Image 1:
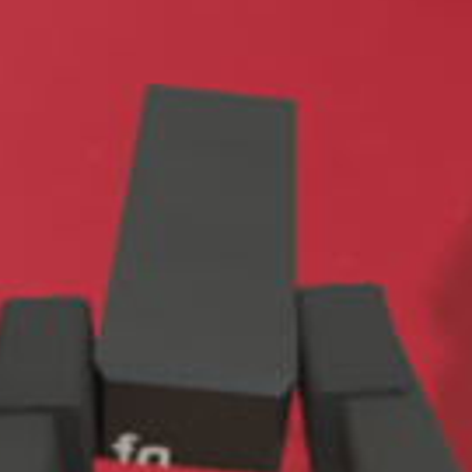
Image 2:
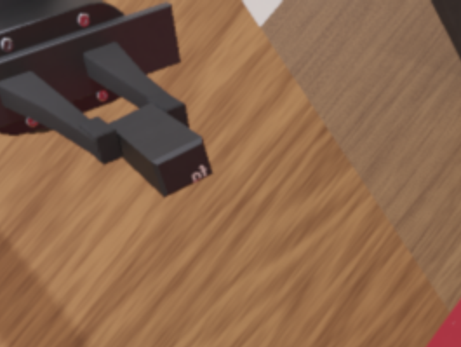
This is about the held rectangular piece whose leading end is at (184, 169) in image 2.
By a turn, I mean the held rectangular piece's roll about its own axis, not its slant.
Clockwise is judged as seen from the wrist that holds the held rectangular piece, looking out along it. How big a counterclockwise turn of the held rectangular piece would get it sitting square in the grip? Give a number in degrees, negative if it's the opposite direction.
6
